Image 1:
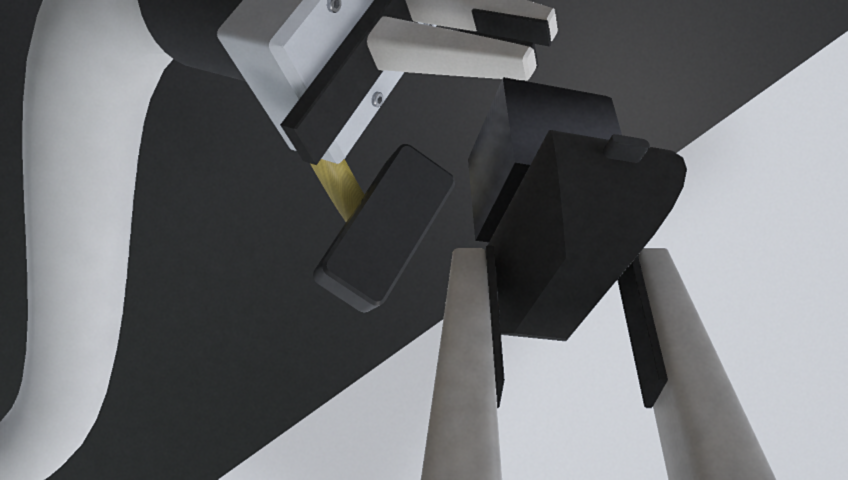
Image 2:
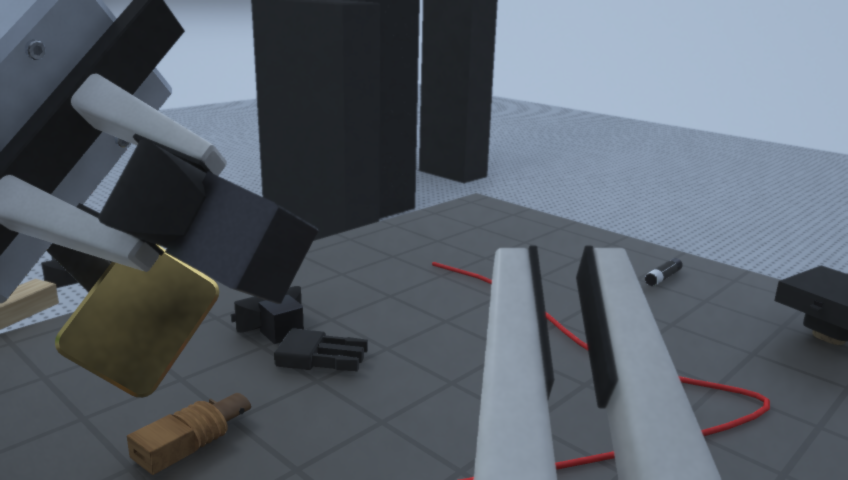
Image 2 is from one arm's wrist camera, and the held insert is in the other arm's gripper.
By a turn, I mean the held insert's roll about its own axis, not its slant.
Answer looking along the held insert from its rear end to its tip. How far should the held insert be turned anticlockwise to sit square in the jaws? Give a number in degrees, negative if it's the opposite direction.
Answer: 14
